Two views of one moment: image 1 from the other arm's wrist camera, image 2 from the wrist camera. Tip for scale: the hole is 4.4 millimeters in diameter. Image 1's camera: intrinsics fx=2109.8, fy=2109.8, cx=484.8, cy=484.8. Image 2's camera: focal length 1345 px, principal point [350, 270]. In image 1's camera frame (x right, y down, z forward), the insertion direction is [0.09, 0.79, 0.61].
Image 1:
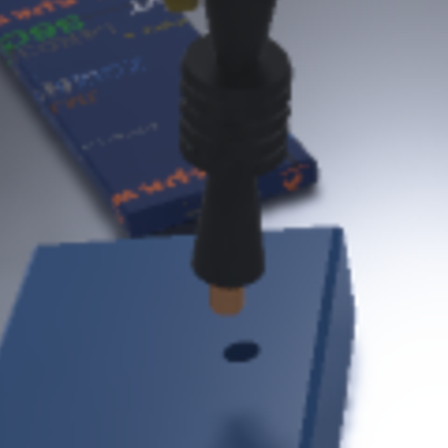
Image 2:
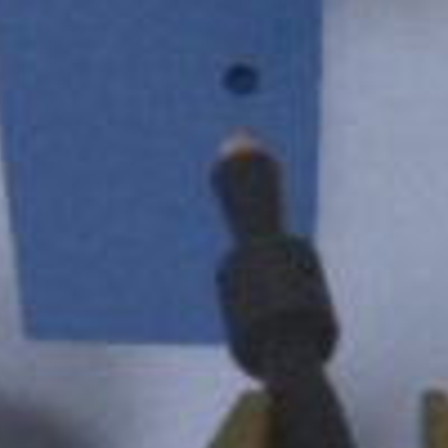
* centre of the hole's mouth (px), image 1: [241, 352]
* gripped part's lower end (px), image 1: [226, 305]
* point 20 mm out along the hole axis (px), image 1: [212, 201]
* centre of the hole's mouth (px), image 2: [241, 80]
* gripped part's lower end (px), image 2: [238, 146]
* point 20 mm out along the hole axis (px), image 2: [229, 167]
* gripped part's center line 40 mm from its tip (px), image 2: [299, 403]
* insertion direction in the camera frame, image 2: [0.00, -0.58, 0.82]
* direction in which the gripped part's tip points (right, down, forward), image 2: [-0.21, -0.67, 0.71]
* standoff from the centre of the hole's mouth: 8.9 mm
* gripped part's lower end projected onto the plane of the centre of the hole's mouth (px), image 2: [243, 109]
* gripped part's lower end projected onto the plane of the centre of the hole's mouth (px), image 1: [239, 371]
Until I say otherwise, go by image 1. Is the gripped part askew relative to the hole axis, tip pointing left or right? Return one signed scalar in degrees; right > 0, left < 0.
-10
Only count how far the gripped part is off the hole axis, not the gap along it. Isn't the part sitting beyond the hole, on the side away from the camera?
No
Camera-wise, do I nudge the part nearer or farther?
farther
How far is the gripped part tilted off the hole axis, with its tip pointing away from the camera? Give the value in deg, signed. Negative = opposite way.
+10
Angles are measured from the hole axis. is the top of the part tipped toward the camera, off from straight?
yes
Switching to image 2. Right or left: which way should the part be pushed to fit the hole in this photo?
It should be pushed to the left.
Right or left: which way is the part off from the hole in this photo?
It's off to the right.
